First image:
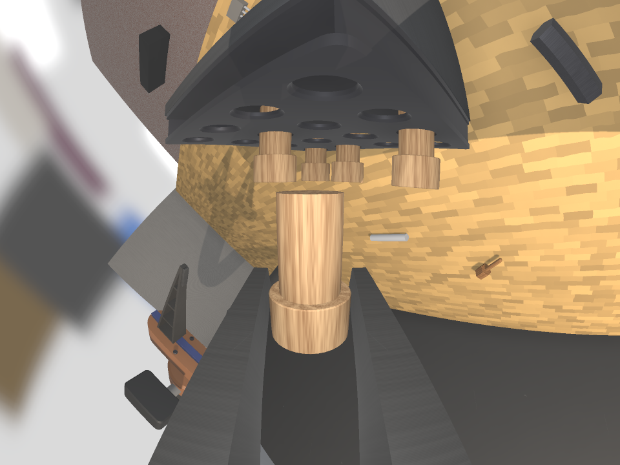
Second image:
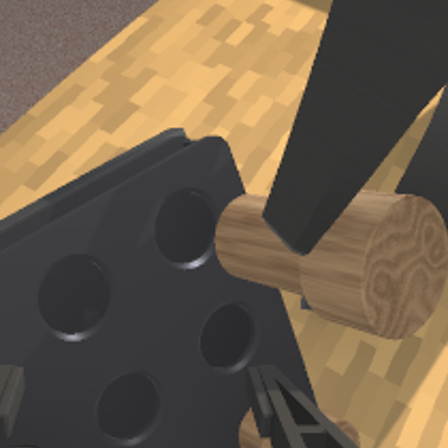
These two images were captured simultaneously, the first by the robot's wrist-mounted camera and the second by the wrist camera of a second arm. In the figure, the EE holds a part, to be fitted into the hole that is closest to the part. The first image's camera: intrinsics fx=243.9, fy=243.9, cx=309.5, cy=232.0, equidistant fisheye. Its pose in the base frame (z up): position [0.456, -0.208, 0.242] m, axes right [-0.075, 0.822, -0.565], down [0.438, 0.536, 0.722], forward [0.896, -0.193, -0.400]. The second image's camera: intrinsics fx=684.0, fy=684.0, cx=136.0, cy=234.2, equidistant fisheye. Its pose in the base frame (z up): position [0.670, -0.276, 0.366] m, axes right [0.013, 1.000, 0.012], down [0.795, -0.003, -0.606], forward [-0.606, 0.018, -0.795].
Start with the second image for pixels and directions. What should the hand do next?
Shift the part 1.5 mm down in the image and 5.5 mm away from the camera. Then guide it straight in.
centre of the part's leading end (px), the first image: (309,191)
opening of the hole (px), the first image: (324,90)
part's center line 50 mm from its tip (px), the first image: (309,302)
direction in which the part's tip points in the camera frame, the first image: [0.00, -0.97, -0.22]
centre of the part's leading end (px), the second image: (248,236)
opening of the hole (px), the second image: (188,228)
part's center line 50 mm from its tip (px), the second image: (363,259)
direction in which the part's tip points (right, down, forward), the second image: [-0.49, -0.12, 0.86]
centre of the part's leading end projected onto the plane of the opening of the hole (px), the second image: (177,222)
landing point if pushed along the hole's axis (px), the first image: (311,89)
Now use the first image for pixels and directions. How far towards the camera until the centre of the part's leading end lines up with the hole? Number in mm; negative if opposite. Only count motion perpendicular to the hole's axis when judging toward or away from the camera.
-0.9
